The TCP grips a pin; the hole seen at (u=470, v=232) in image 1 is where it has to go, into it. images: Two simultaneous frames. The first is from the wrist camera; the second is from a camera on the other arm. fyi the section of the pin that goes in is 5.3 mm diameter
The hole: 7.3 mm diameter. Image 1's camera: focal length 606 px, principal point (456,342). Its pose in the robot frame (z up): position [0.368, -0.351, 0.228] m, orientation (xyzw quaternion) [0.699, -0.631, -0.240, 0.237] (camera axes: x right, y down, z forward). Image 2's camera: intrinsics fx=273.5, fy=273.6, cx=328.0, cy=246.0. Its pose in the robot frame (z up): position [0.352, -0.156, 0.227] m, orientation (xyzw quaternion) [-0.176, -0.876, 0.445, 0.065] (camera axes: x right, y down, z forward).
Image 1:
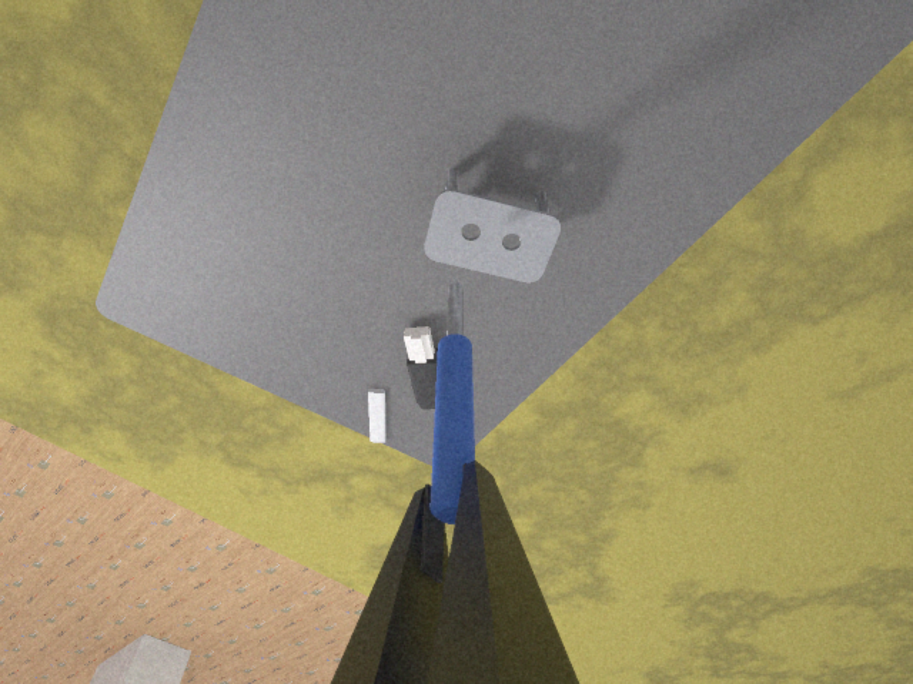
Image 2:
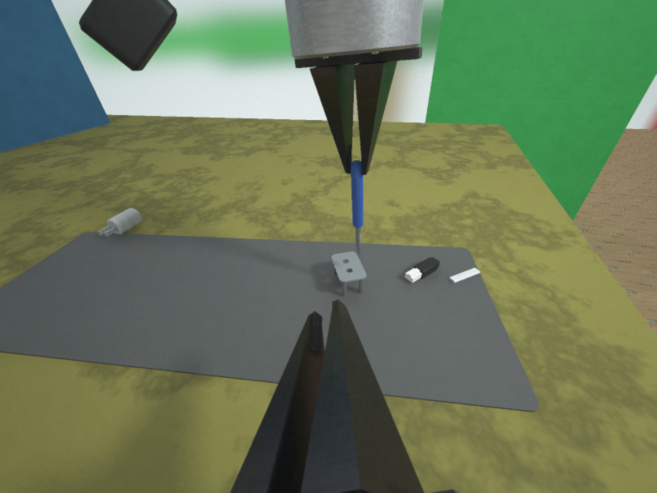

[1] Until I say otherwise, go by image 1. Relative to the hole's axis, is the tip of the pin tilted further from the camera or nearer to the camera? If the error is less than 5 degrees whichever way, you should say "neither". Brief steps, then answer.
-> Tip at (455,277)
50 mm back along its center line: (454,368)
If it were straight, that would be at (449,371)
The difference has a component of 3.5 px nearer to the camera
At about 2.53 px/mm, that's 3.5 / 2.53 = 1.4 mm
Its tail end leans asin(1.4 / 50) = 2° that way, so its tip points further from the camera
=> neither
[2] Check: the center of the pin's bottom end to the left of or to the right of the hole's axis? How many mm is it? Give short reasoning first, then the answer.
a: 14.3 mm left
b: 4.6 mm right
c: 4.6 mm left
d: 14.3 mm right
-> Tip at (455,277), hole at (470,232)
Gap along the axis ≈ 18.6 mm
Pushed straight in, it lands at (457,251)
Its miss has a component of 12.3 px to the left
Scale that way ≈ 2.65 px/mm
Offset = 12.3 / 2.65 = 4.6 mm
=> c
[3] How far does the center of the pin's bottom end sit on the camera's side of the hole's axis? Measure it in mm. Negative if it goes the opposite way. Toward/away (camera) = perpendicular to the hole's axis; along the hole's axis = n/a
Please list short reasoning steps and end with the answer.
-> Image 1: tip at (455,277), hole at (470,232)
Image 2: tip at (358,257), hole at (349,270)
Let g be the gap along the axis, d the offset away from image 1's camera, and s the offset to the right in image 1
s ≈ -4.6 mm
In image 1 it looks 16.3 mm out along the axis: 0.49 g + 0.87 d + 0.02 s = 16.3
In image 2 it looks 13.8 mm out along the axis: 0.75 g + 0.31 d + 0.59 s = 13.8
Solving: g = 18.5 mm, d = 8.4 mm
=> -8.4
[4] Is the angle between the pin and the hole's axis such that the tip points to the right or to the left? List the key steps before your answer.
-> Tip at (455,277)
50 mm back along its center line: (454,368)
If it were straight, that would be at (449,371)
The difference has a component of 5.1 px to the right
At about 3.41 px/mm, that's 5.1 / 3.41 = 1.5 mm
Its tail end leans asin(1.5 / 50) = 2° that way, so its tip points to the left
=> Left
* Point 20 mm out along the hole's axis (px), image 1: (469,260)
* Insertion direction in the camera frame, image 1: [0.04, -0.63, 0.77]
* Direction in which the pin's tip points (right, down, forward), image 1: [0.00, -0.61, 0.79]
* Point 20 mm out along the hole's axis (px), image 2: (349,256)
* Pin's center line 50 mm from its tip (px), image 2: (357,215)
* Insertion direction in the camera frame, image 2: [0.04, 0.80, 0.60]
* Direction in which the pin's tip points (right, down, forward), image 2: [0.08, 0.81, 0.58]
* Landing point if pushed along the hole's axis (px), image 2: (358,270)
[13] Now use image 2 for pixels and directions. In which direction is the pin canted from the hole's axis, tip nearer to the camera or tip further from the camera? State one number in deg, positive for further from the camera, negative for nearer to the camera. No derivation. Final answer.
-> -1
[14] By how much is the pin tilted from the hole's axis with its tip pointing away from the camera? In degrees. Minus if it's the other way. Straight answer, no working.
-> -1
